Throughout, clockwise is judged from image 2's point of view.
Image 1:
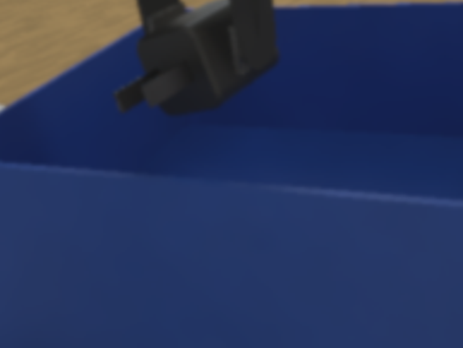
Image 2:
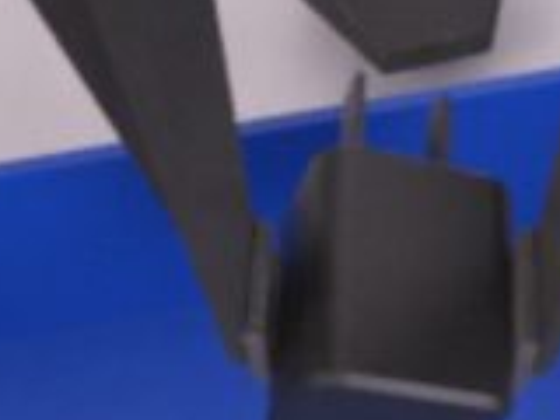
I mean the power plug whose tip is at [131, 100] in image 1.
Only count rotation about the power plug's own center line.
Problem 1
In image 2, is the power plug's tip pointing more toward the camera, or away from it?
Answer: away

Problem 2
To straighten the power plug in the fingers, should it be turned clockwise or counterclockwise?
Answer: counterclockwise

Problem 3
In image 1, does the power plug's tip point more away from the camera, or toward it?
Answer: toward

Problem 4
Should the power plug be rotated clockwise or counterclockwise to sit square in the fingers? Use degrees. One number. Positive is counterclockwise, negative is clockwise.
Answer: 18
